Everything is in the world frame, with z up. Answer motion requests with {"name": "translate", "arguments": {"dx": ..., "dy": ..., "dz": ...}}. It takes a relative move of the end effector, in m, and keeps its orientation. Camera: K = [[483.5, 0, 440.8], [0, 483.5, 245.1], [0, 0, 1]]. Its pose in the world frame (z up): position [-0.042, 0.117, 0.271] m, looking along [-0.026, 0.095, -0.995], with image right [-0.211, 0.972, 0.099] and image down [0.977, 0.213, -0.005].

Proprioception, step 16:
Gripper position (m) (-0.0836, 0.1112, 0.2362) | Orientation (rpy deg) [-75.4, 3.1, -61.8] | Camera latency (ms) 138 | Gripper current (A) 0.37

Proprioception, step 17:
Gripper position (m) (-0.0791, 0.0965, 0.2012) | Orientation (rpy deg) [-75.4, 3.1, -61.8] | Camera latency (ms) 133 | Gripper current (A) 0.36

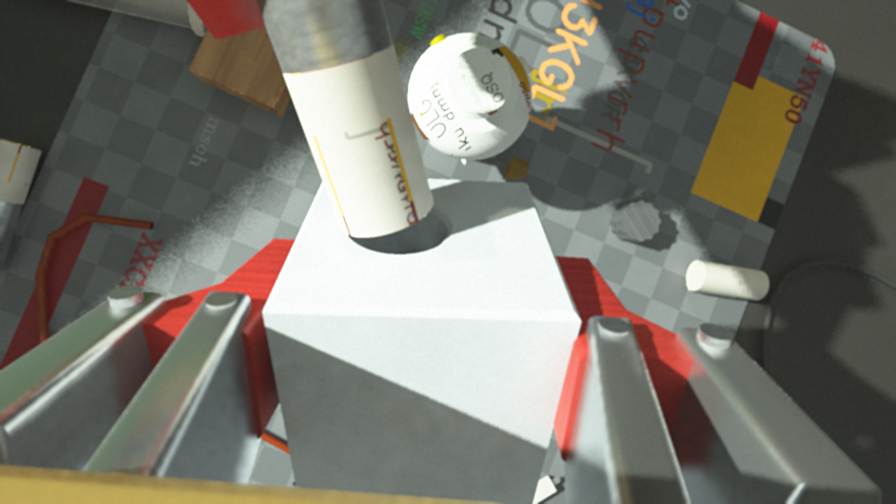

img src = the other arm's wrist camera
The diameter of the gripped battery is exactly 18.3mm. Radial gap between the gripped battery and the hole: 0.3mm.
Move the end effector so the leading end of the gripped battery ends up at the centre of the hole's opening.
{"name": "translate", "arguments": {"dx": 0.0016, "dy": 0.0028, "dz": -0.0010}}
